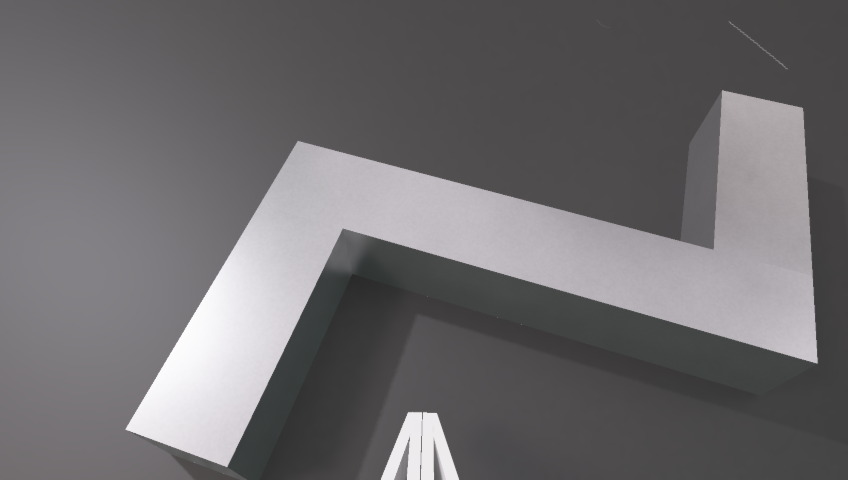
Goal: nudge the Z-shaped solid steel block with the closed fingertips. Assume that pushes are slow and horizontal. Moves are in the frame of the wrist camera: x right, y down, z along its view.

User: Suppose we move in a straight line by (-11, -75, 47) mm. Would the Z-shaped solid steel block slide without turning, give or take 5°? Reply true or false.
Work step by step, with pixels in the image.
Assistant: The push goes from (422, 426) to (386, 125).
In the image, it goes mostly up.
The center of mass is at (519, 262). Projected to the push's height, it's at (523, 248).
The push's line passes left of the center of mass.
Pushing up, left of the center of mass, turns it clockwise.
Answer: false

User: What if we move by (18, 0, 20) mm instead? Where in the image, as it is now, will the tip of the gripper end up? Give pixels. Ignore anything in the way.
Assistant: (495, 400)
